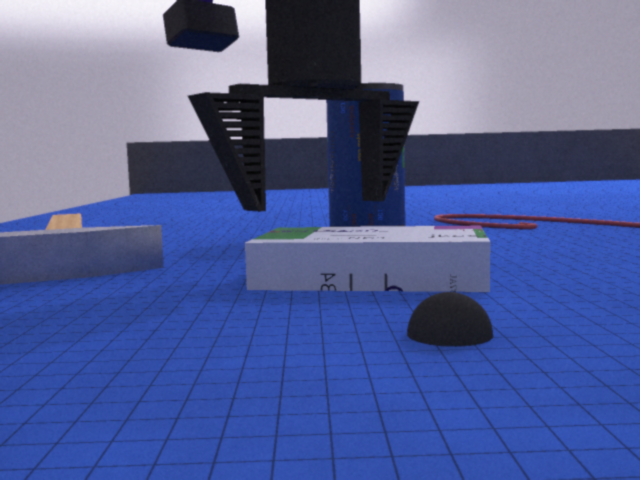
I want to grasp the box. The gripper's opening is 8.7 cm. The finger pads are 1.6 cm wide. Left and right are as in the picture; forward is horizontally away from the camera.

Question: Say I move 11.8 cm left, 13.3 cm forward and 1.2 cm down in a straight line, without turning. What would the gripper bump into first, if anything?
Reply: Nothing
